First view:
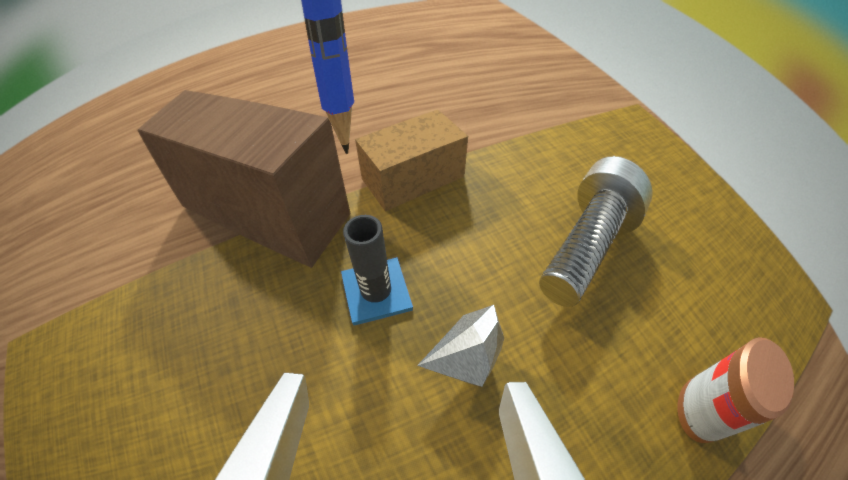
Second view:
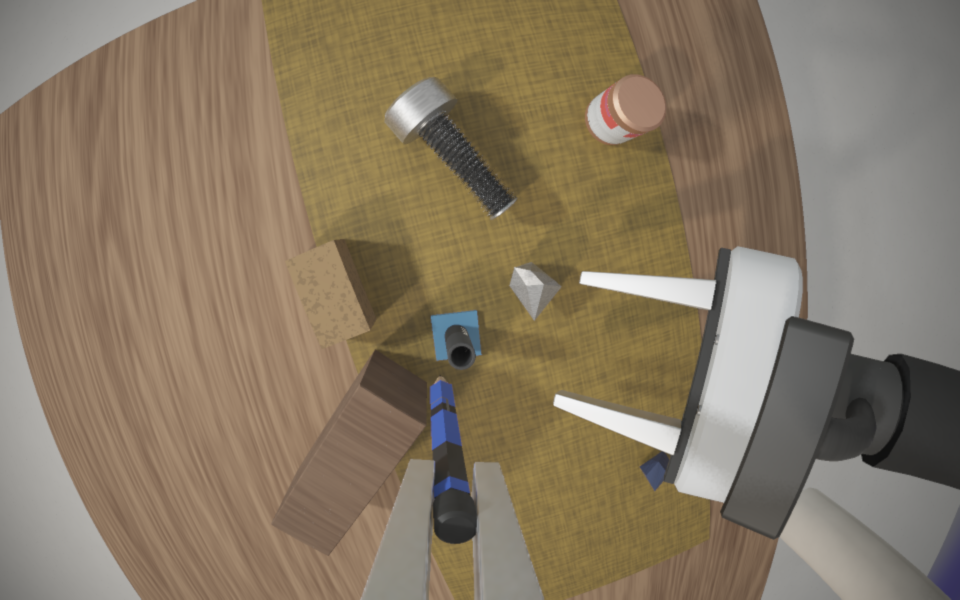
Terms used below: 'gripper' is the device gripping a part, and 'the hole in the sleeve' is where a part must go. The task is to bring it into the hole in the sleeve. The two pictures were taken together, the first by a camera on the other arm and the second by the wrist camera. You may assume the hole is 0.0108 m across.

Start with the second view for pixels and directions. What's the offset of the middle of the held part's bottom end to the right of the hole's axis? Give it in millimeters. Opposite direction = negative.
-11.4
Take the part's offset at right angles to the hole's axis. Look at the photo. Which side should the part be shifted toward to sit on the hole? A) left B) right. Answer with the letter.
B
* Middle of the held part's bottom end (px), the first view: (346, 153)
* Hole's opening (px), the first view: (362, 229)
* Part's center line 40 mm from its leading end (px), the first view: (327, 40)
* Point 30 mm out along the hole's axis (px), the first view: (349, 166)
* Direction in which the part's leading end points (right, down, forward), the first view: [0.00, 0.60, 0.80]
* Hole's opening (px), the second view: (461, 356)
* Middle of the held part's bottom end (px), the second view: (440, 376)
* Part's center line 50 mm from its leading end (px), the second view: (445, 425)
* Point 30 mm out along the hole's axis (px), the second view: (467, 376)
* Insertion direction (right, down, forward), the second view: [-0.10, -0.16, 0.98]
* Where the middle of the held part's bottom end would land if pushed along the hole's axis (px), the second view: (438, 358)
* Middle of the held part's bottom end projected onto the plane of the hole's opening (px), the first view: (357, 206)
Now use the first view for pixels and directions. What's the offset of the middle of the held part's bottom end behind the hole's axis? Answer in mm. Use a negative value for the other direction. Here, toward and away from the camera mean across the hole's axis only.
11.4
